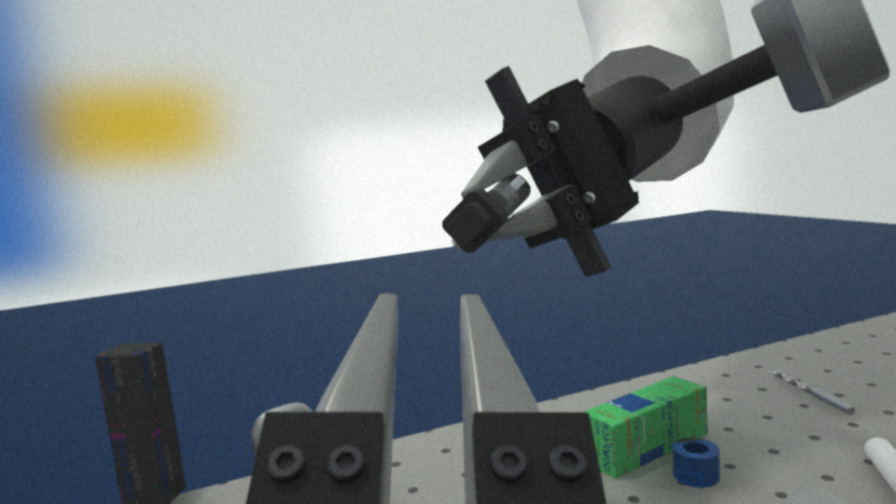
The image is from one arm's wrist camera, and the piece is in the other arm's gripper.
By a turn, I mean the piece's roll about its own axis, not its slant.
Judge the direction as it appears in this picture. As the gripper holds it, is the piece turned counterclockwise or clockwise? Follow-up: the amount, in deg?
18° counterclockwise

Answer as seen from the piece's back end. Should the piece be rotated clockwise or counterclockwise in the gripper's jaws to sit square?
Counterclockwise

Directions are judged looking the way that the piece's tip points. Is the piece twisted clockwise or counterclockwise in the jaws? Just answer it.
Clockwise

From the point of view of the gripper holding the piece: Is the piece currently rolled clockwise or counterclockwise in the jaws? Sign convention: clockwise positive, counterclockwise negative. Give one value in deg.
18
